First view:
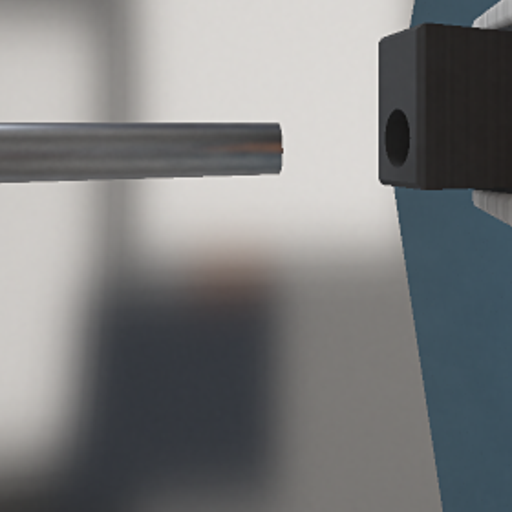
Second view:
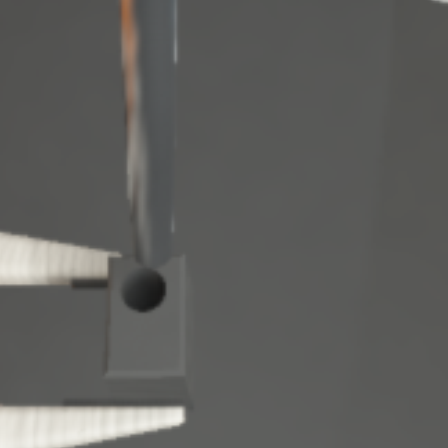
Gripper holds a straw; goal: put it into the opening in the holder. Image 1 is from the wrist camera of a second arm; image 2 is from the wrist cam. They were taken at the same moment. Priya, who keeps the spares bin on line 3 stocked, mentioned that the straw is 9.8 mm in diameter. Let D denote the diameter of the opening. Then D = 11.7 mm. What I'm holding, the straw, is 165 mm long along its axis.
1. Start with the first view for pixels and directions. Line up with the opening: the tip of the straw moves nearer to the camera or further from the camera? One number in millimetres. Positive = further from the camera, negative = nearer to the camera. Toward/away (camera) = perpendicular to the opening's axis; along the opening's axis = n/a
-4.5

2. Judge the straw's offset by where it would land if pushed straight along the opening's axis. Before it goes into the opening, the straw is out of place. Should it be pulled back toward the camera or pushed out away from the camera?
Pulled back

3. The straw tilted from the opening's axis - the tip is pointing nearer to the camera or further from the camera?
nearer

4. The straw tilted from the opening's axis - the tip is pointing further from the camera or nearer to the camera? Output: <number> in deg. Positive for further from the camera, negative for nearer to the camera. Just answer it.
-5

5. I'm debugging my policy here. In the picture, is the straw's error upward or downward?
Downward
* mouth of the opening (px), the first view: x=397, y=138
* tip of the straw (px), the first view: x=278, y=148
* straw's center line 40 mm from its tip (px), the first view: x=29, y=152
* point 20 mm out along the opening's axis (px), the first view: x=297, y=137
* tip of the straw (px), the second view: x=152, y=248
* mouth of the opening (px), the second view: x=143, y=289
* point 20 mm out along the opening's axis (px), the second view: x=134, y=260
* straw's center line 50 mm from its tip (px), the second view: x=150, y=153
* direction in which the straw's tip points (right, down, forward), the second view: [0.00, 0.57, 0.82]
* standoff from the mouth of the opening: 22.4 mm
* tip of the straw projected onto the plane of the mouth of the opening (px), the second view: x=161, y=281
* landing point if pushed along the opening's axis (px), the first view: x=387, y=148
